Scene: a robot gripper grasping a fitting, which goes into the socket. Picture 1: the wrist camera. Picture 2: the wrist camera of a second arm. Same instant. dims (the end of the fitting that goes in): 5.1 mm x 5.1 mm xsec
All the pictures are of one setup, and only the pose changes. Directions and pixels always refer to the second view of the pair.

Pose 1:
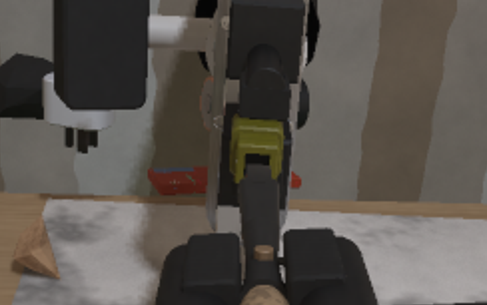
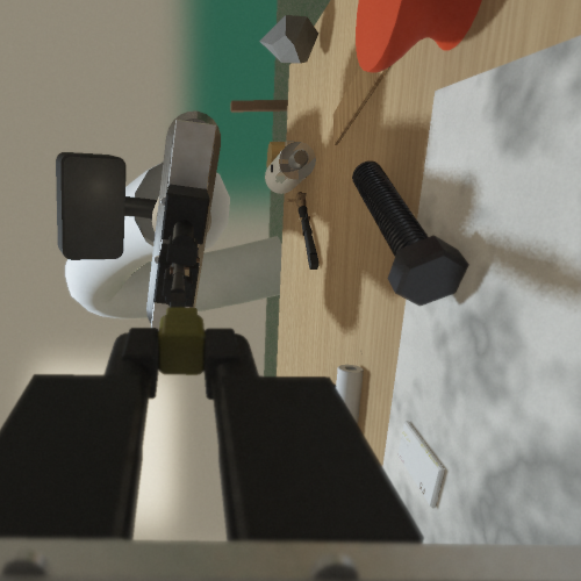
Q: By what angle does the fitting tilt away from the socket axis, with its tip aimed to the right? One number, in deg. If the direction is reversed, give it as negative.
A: 0

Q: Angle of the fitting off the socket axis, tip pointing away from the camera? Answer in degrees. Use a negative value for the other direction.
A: 0

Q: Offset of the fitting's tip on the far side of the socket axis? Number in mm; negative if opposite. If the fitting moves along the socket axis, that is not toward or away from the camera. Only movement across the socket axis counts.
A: 0.0

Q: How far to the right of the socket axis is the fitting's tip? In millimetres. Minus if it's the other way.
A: -1.5

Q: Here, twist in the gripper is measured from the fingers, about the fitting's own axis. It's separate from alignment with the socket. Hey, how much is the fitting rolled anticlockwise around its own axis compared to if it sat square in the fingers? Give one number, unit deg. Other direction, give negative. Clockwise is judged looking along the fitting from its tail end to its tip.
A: -6

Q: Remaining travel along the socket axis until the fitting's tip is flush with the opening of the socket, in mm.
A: 11.5 mm

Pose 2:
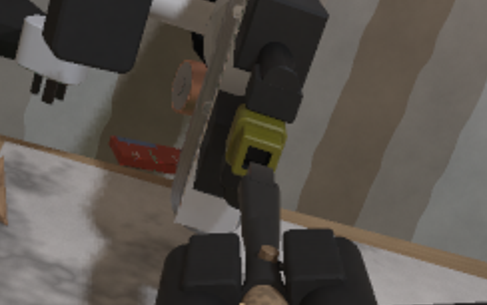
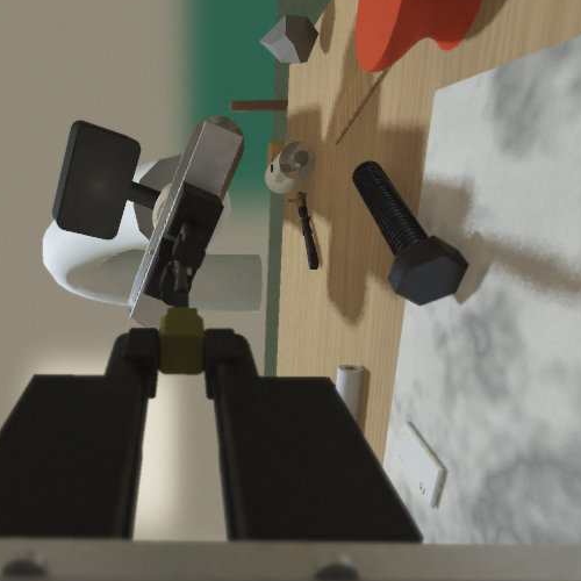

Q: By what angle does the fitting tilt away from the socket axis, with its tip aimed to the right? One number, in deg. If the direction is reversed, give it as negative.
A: 0

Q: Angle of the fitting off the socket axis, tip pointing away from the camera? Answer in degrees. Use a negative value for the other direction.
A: 0

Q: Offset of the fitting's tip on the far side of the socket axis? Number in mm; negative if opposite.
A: 0.0

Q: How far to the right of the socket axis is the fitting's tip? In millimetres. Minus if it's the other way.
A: -0.3

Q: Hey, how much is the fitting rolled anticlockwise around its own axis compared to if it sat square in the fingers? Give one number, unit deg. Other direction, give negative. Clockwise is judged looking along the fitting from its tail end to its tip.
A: -22

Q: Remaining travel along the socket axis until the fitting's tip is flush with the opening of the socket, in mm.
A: 11.2 mm

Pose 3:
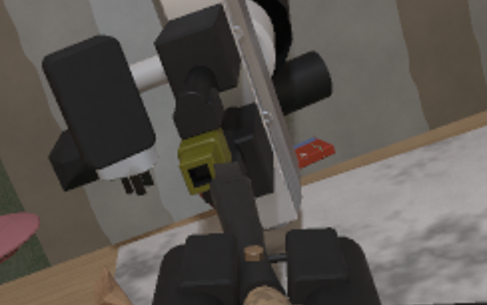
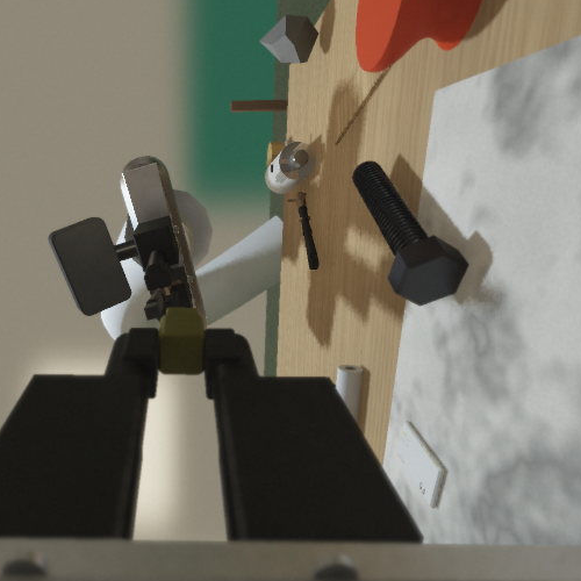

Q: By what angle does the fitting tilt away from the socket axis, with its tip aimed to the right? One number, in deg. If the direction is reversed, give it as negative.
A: -3

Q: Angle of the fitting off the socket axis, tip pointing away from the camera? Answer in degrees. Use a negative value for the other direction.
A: -8

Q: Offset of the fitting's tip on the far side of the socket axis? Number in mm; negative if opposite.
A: 15.0

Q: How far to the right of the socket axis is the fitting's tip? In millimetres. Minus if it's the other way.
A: -11.0

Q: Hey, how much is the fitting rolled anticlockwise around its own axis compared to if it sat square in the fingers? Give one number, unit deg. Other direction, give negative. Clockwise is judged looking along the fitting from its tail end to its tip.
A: 0

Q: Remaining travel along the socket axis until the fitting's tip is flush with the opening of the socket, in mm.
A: 42.9 mm

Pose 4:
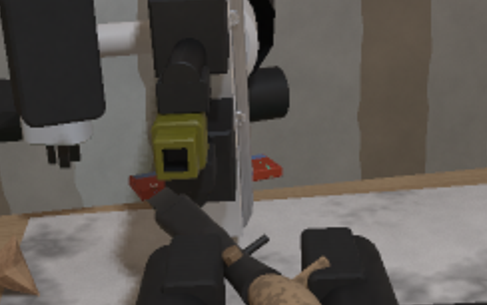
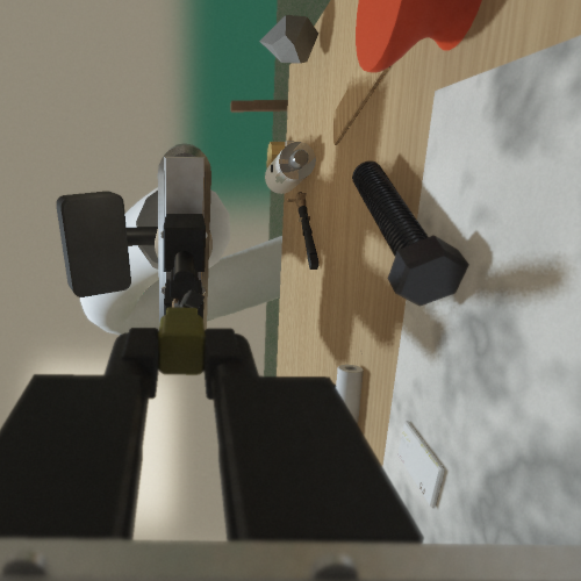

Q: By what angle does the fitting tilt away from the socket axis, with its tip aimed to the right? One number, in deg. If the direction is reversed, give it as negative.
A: 6

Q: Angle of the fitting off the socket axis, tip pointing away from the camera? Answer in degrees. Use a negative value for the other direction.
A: -21

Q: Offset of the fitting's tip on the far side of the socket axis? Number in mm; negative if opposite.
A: -1.7

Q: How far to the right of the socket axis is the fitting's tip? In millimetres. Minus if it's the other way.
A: 4.5

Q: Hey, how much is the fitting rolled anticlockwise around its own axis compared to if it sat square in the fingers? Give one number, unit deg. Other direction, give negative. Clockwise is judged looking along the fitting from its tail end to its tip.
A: 28

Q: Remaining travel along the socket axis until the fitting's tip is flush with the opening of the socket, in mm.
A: 15.0 mm

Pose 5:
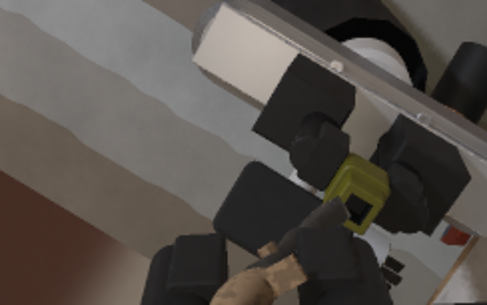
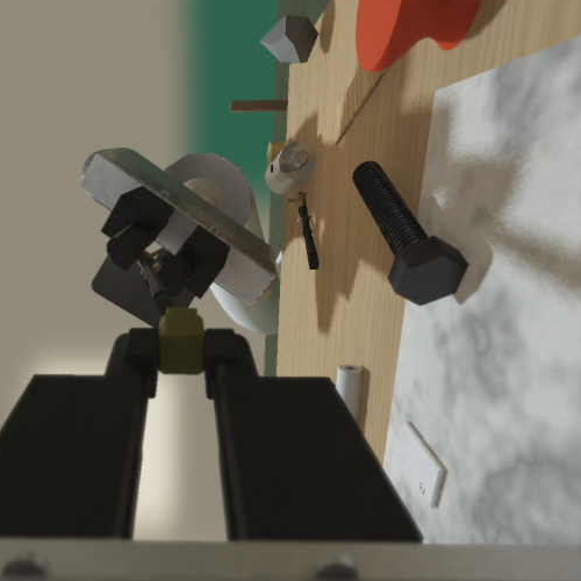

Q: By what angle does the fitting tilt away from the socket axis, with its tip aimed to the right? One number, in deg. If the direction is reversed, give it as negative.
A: 11

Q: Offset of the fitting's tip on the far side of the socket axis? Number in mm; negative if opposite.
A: -0.1

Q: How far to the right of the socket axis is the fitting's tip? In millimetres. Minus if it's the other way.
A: -4.8

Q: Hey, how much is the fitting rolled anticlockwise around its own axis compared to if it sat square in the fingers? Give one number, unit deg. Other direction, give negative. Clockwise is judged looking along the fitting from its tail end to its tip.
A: 30

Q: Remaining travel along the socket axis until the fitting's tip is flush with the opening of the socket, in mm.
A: 8.5 mm

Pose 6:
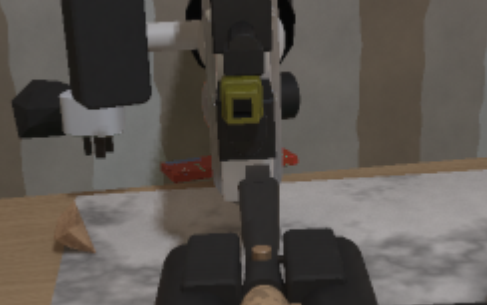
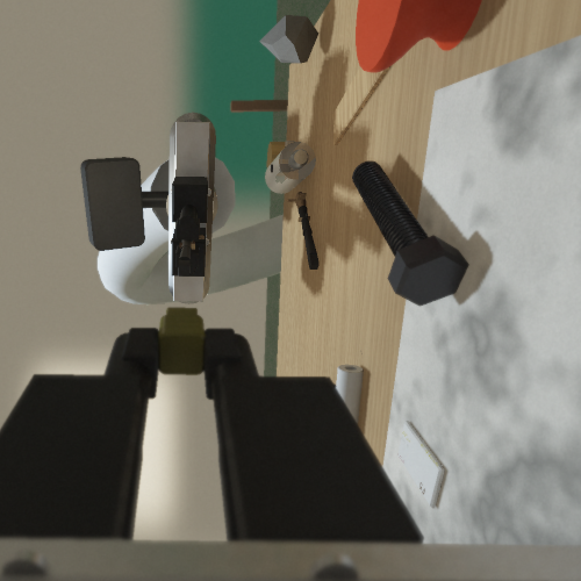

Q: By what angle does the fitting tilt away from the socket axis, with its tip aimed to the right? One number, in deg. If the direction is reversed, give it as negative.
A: -2

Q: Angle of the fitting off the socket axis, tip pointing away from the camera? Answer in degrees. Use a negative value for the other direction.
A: 1

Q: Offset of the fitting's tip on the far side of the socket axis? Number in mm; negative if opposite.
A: 2.5

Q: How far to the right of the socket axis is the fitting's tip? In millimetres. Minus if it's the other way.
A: 0.7

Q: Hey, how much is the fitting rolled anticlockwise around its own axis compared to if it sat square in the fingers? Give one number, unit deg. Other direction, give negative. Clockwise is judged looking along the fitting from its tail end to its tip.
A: 0

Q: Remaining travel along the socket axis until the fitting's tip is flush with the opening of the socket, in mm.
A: 65.7 mm
